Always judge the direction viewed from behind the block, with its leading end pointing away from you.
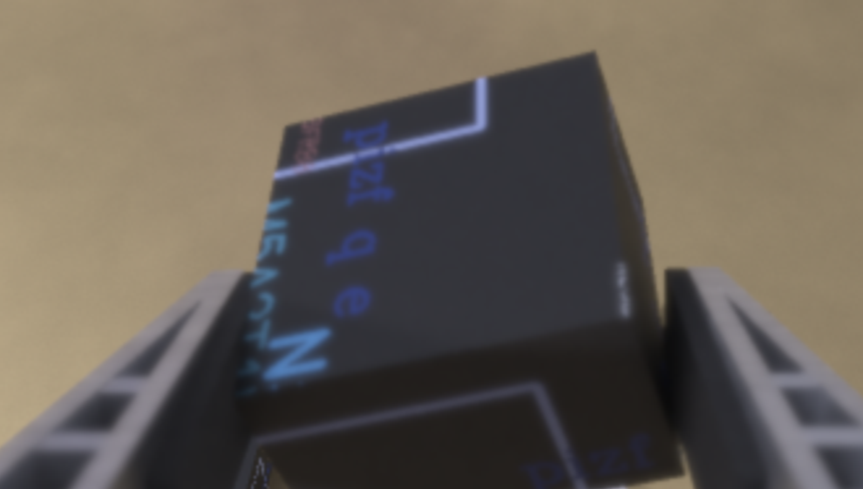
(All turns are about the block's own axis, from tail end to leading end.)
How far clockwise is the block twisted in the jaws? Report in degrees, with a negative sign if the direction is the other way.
-16
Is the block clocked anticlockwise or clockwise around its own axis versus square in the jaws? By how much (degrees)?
Anticlockwise, 16°
